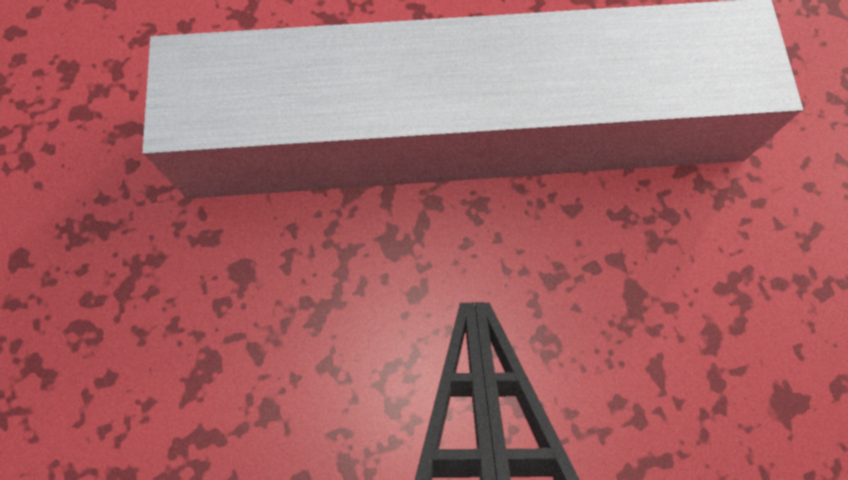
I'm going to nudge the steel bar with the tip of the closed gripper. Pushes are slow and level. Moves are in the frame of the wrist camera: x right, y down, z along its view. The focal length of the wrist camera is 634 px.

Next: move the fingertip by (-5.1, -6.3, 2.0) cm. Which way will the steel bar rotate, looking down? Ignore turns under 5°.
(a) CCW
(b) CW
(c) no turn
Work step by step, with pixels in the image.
The push goes from (474, 309) to (279, 68).
In the image, it goes mostly up.
The center of mass is at (466, 102). Projected to the push's height, it's at (469, 83).
The push's line passes left of the center of mass.
Pushing up, left of the center of mass, turns it clockwise.
Answer: b

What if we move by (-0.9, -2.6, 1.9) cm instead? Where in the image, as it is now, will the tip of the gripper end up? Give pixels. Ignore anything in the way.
(436, 204)

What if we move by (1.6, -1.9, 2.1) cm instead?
(526, 231)
